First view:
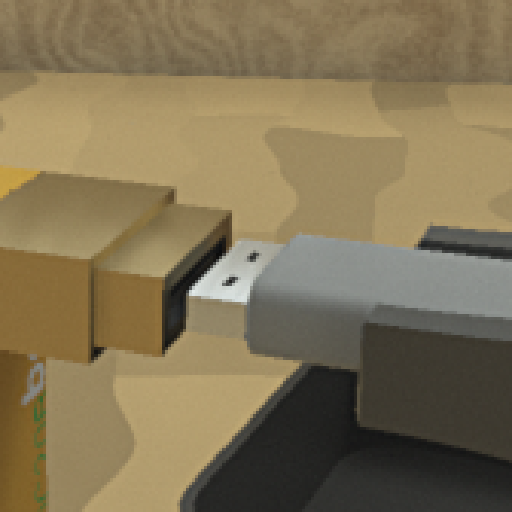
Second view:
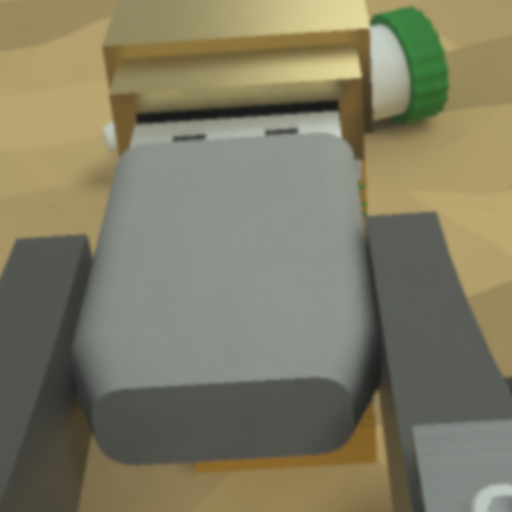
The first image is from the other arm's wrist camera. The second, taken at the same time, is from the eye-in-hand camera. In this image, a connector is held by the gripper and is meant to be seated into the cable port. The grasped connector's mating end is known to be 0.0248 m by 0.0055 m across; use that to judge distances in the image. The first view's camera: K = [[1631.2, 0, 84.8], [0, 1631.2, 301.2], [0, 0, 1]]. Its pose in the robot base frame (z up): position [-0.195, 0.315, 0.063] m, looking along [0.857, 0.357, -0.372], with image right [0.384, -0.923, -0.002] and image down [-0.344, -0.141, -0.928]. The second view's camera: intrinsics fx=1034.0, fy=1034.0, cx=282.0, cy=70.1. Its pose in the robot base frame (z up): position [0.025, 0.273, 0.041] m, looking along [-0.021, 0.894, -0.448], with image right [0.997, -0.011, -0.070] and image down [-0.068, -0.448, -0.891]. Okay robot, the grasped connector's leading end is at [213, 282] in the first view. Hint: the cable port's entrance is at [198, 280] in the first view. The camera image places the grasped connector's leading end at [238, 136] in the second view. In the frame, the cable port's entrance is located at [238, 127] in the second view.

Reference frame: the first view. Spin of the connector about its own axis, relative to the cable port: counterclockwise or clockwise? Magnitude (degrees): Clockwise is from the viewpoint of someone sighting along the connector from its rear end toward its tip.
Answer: 0°
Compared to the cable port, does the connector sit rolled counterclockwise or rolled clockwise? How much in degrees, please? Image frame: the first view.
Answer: 0°
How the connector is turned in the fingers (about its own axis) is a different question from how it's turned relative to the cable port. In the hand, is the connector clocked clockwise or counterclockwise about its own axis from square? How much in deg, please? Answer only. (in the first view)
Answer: 0°
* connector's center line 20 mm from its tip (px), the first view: [347, 302]
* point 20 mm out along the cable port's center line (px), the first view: [331, 299]
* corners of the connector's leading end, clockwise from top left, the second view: [135, 124], [338, 110], [340, 149], [141, 162]
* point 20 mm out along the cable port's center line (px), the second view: [234, 220]
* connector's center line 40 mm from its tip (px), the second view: [226, 365]
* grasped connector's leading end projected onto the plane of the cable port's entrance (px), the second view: [238, 127]
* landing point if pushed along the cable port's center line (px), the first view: [198, 280]
